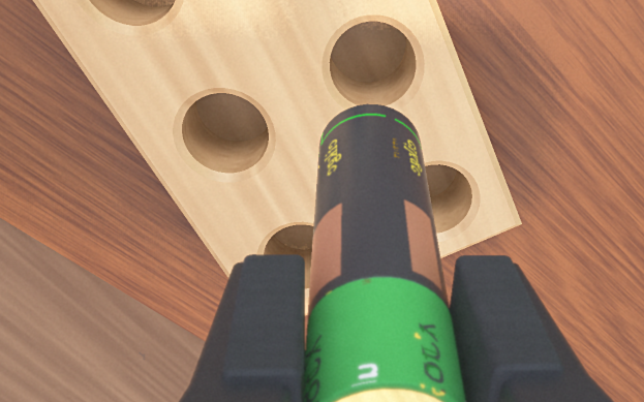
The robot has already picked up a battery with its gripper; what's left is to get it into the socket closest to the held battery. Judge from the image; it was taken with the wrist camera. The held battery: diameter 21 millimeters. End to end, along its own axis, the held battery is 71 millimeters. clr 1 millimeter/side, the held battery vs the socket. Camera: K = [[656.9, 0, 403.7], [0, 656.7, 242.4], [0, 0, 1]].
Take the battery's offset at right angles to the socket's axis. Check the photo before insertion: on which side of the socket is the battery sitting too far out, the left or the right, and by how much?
The left, 5 mm

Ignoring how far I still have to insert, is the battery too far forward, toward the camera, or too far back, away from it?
It's too far back.

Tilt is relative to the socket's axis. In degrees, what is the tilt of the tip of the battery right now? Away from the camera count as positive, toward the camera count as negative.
-8°

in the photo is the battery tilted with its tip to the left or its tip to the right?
right

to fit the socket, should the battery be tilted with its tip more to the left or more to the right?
left
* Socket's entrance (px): (373, 68)
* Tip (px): (370, 149)
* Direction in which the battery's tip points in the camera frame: [-0.07, -0.62, 0.78]
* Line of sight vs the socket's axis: 16°
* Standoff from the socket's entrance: 45 mm
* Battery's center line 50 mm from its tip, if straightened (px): (394, 283)
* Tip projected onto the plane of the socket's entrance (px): (358, 85)
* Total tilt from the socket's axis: 9°
